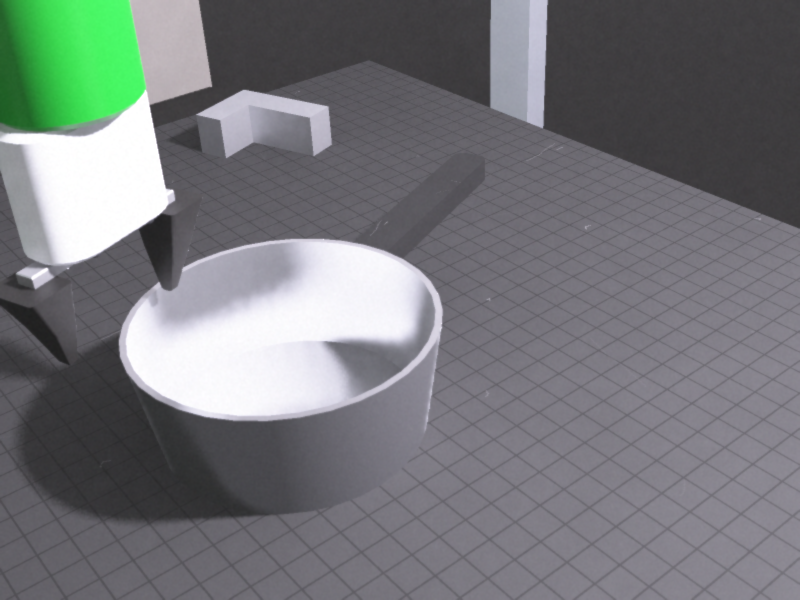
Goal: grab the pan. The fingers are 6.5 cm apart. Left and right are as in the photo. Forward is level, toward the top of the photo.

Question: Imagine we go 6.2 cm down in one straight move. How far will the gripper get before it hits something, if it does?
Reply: About 3.5 cm
